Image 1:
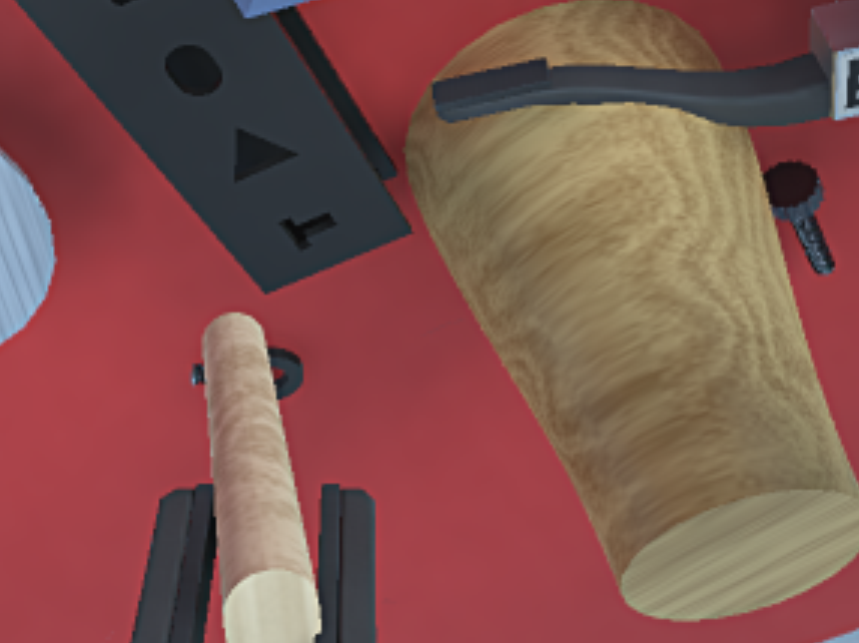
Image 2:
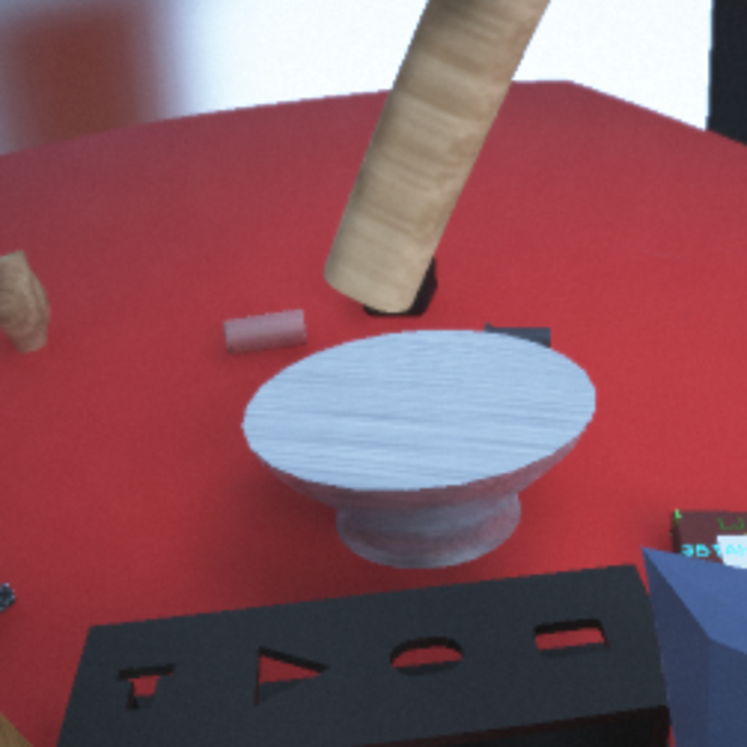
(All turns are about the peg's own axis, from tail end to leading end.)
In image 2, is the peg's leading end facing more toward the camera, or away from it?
away

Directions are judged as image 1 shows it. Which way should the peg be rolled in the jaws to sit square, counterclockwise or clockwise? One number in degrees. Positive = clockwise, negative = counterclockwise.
5
